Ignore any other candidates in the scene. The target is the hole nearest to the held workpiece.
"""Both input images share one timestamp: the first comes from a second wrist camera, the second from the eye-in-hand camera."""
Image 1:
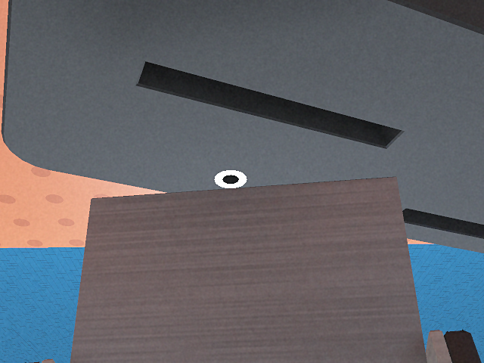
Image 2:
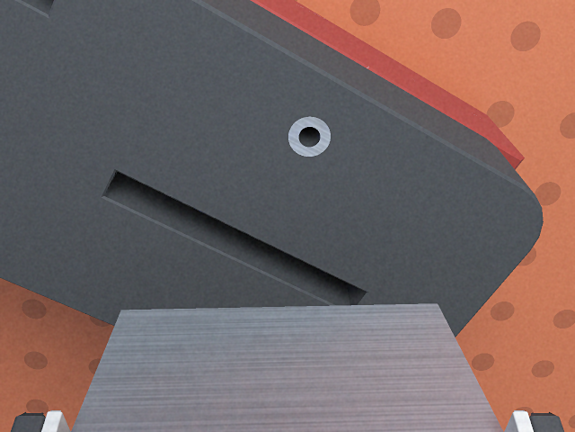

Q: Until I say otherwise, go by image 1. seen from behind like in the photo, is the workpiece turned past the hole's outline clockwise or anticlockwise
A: anticlockwise
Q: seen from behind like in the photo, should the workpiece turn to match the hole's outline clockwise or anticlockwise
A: clockwise
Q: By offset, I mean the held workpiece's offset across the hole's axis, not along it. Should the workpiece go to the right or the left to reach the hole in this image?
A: The right
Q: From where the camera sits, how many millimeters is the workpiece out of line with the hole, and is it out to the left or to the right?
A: 9.1 mm, to the left
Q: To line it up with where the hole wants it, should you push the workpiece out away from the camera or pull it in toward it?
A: Push out
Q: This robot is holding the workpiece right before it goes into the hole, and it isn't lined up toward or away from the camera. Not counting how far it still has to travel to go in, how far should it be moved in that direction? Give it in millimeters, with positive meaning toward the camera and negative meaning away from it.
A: -1.6 mm
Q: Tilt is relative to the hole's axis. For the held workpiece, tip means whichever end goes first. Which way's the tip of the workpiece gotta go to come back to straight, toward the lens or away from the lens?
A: Away
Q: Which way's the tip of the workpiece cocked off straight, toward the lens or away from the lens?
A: Toward
